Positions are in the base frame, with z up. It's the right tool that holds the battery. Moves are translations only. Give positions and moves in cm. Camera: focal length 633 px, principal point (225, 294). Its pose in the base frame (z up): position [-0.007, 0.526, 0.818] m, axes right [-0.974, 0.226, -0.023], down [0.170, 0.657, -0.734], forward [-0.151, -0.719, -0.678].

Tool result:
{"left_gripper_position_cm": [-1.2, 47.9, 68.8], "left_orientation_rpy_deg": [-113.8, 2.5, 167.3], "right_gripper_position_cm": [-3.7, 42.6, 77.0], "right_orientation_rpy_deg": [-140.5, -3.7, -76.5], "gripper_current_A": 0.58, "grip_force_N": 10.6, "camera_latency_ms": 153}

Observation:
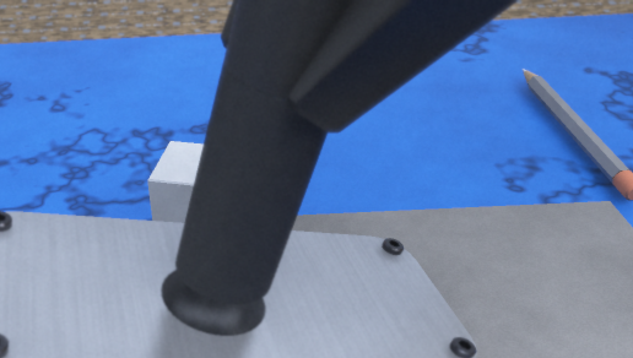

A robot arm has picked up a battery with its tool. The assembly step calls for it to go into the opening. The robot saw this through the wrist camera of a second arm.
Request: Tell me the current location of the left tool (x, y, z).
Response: [-1.2, 47.9, 68.8]

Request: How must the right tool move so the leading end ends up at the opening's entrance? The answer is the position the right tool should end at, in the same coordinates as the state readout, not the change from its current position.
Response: [-3.5, 42.7, 76.4]
